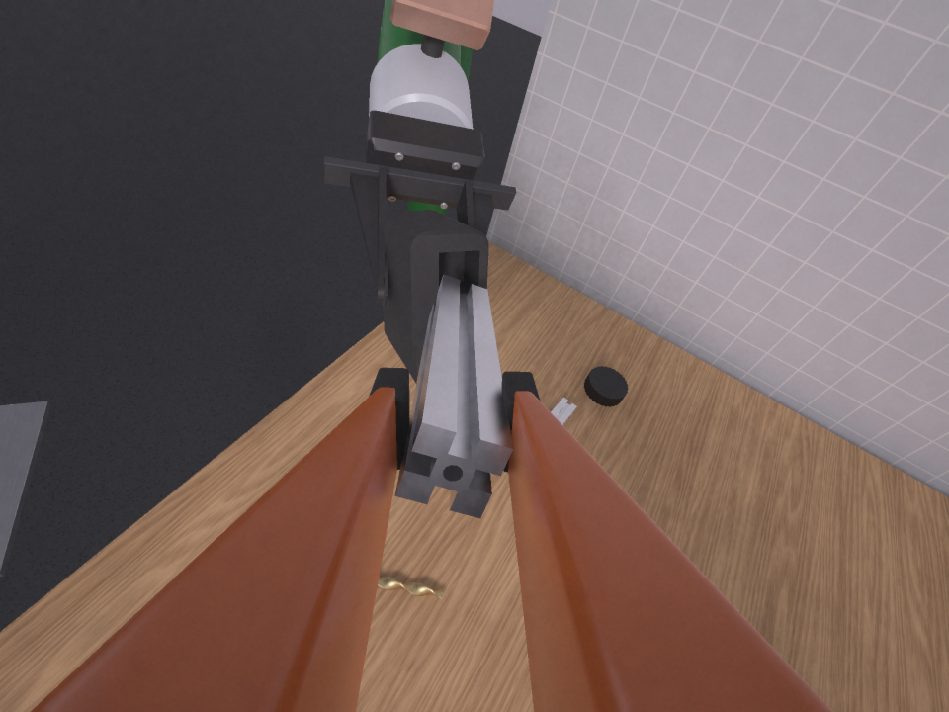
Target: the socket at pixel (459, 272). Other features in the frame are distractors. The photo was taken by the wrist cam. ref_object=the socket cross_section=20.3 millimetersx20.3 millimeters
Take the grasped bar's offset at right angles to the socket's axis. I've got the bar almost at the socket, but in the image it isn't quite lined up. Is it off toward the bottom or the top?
bottom

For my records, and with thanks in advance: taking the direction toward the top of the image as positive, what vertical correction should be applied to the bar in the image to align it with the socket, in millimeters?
+7 mm

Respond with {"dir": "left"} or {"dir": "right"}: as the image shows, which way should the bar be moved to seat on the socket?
{"dir": "right"}

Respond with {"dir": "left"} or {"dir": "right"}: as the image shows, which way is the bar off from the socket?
{"dir": "left"}

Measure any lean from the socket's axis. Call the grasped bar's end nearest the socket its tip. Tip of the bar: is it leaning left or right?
Right.

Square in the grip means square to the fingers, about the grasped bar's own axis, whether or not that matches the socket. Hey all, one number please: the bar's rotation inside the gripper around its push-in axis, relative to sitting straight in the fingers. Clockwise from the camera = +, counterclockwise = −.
17°

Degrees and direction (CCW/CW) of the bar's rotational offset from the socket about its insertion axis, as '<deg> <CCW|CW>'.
18 CW
